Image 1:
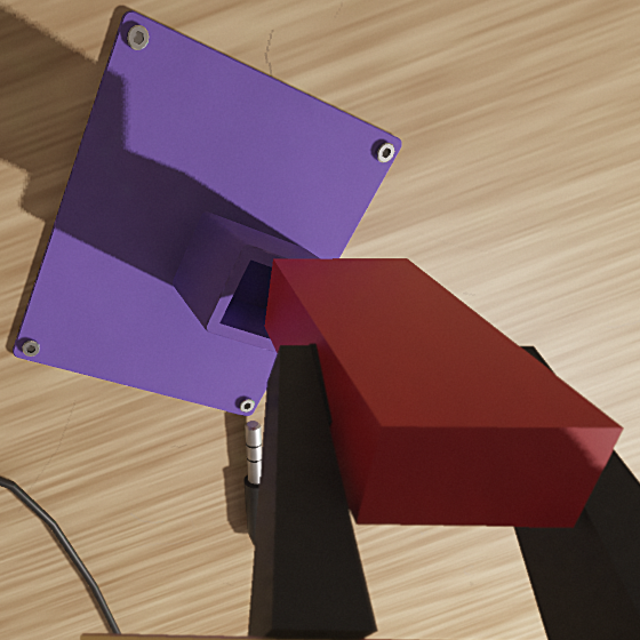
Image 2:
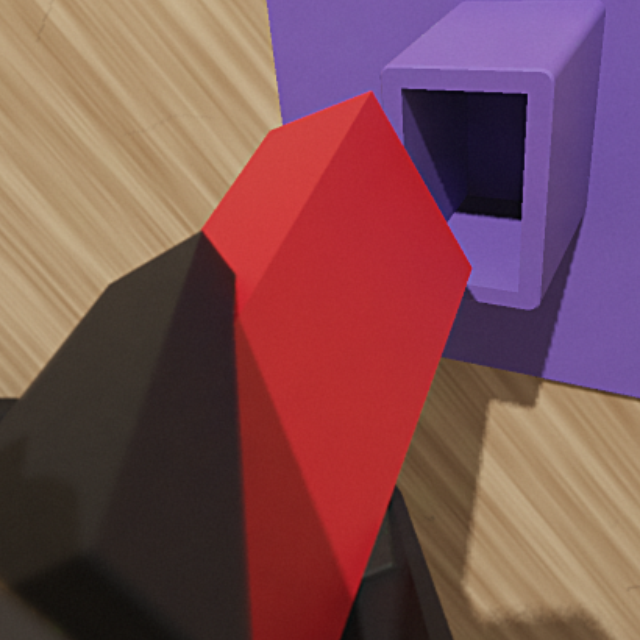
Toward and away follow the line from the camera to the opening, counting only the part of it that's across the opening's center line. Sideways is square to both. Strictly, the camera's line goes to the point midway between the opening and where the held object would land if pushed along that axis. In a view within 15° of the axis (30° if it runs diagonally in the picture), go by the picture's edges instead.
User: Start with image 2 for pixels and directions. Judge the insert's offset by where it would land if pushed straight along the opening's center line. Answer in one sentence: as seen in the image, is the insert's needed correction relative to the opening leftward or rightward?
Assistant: Its needed correction is rightward.

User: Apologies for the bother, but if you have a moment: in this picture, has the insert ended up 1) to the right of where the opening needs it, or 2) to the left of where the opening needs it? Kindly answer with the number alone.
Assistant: 2

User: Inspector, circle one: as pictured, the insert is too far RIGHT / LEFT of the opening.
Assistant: Left

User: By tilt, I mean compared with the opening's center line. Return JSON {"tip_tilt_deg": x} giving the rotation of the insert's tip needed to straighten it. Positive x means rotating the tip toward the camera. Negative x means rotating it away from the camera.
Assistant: {"tip_tilt_deg": -6}

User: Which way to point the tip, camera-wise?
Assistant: Away from the camera.

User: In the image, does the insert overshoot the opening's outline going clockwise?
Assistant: No.

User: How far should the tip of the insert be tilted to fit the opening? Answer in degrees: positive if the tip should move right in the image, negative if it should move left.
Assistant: +10°

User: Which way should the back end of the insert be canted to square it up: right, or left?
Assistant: It should be canted left.
